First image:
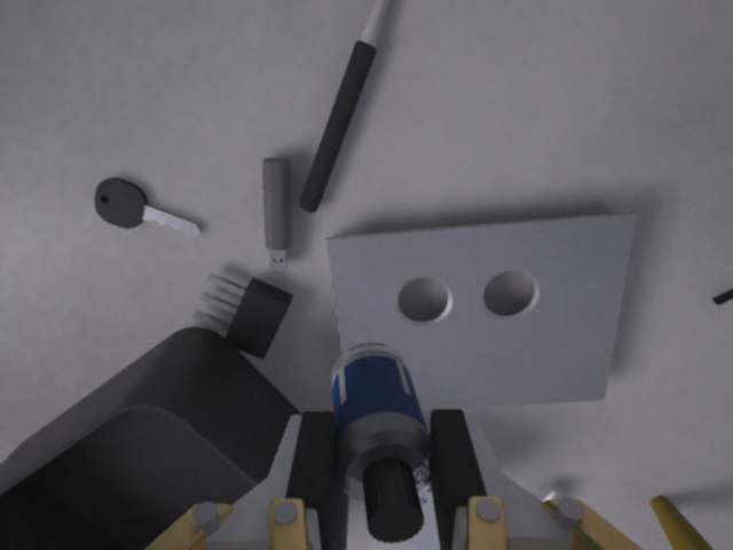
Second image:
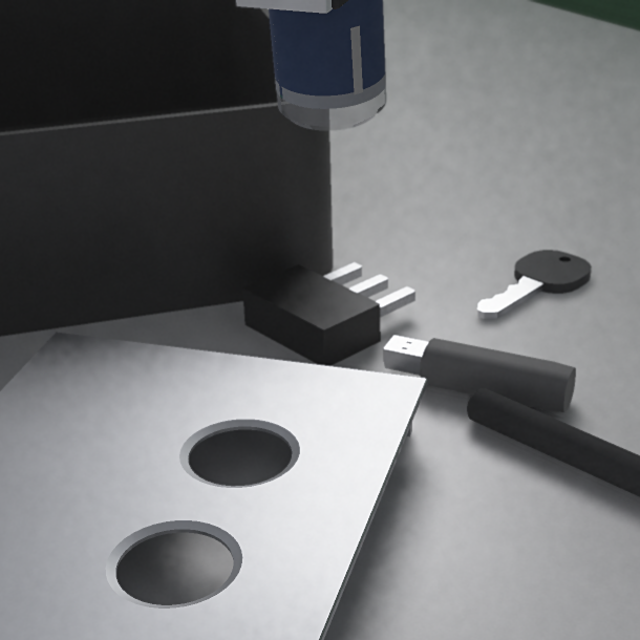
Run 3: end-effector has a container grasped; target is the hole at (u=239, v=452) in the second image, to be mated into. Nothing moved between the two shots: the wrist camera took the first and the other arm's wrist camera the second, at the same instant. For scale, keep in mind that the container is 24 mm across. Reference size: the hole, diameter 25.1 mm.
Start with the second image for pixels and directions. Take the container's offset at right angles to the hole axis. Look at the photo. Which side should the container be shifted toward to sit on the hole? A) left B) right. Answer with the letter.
A

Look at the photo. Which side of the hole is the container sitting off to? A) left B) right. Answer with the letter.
B

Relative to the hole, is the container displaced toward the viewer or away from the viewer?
Away from the viewer

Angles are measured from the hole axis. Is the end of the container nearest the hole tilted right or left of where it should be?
right

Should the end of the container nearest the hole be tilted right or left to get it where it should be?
left

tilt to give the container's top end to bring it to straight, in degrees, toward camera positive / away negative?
-6°

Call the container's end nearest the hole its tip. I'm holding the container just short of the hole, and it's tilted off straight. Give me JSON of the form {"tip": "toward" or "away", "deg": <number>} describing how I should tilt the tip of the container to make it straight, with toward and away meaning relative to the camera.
{"tip": "toward", "deg": 6}

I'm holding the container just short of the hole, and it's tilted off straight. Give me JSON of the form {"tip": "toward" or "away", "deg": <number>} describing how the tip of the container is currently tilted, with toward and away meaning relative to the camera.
{"tip": "away", "deg": 6}
